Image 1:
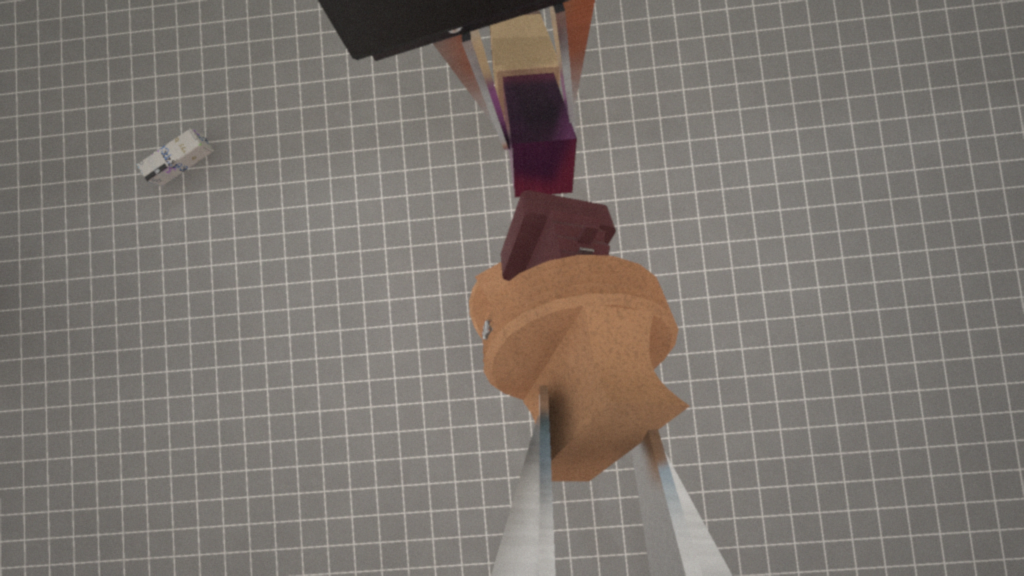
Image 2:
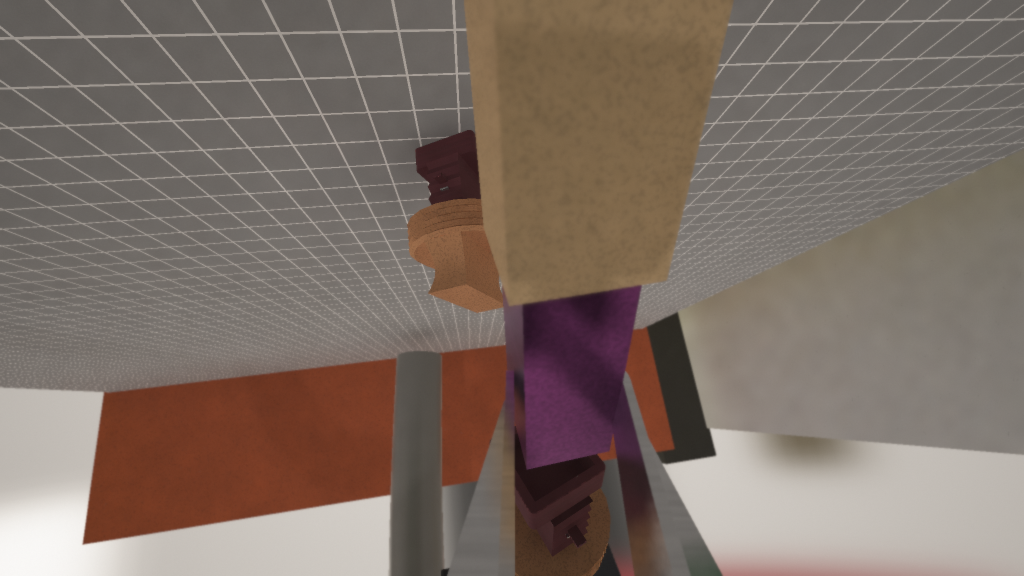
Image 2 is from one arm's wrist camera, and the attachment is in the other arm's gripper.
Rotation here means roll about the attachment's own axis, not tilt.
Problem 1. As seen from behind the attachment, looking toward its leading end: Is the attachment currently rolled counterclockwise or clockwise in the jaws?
clockwise

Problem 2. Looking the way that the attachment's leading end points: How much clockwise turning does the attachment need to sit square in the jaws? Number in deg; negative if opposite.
-18

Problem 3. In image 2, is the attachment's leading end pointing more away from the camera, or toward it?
toward

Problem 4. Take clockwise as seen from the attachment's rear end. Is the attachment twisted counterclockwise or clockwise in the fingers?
clockwise
